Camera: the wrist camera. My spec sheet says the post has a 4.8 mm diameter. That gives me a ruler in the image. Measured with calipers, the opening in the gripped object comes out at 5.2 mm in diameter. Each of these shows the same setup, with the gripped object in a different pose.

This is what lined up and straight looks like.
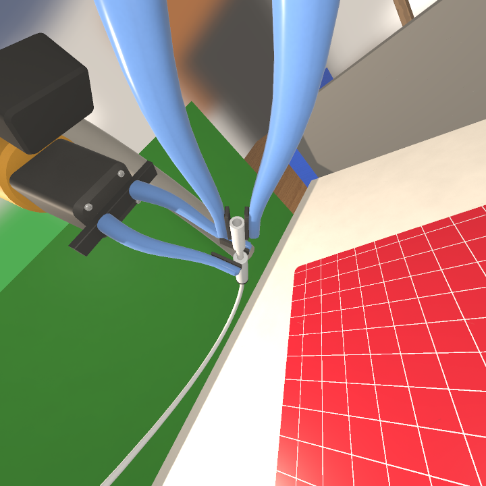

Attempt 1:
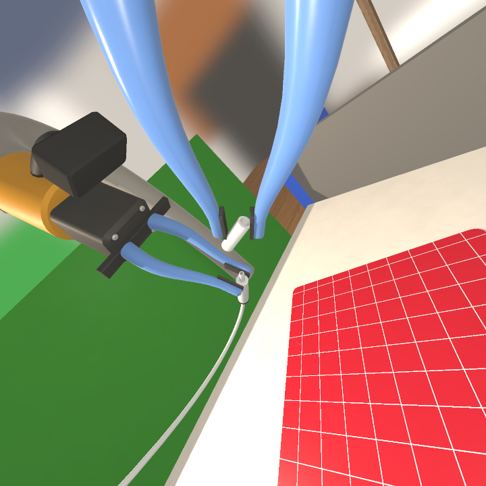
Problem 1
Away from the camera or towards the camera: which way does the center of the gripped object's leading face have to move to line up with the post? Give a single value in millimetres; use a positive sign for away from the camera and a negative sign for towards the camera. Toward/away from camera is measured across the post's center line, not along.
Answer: -2
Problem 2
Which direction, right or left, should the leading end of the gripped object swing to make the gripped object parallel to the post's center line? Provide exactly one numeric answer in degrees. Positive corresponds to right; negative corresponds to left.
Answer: 25
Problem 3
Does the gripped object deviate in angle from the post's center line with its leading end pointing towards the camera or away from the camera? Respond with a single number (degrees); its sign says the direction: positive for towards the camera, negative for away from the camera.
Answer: -5

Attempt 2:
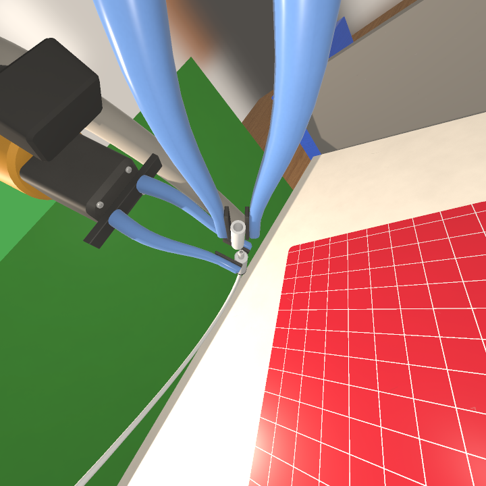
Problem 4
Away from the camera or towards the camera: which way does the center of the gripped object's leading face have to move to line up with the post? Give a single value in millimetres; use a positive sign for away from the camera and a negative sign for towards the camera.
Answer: 0
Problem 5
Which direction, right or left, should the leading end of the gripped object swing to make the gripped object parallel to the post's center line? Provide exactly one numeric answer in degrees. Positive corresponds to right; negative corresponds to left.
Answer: 1
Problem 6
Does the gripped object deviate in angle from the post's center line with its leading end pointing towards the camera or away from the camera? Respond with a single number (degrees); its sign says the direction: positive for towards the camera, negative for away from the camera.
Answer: 0

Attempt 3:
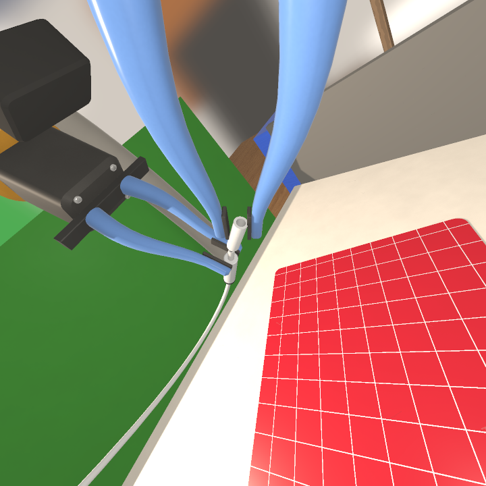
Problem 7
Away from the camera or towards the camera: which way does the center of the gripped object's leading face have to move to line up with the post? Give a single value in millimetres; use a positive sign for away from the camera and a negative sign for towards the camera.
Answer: 2
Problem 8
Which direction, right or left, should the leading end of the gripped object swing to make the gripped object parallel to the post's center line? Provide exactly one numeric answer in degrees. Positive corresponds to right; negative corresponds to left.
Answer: 7
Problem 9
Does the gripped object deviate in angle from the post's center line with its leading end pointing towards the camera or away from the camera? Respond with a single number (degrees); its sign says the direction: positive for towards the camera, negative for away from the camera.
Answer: 0

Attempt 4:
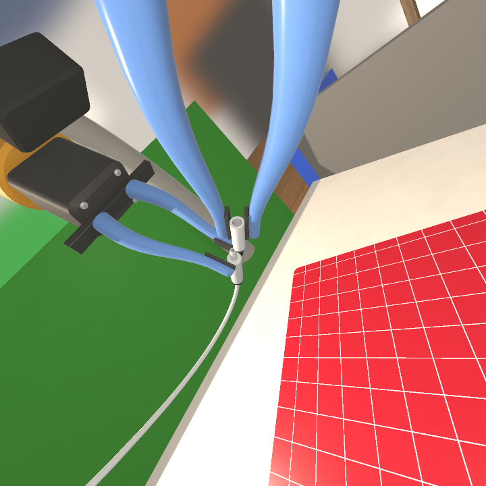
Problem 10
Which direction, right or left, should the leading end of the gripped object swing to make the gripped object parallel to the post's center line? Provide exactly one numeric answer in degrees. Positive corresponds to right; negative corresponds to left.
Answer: 0
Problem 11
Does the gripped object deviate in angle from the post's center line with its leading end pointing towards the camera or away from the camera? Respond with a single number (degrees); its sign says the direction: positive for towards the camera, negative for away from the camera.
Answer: 0
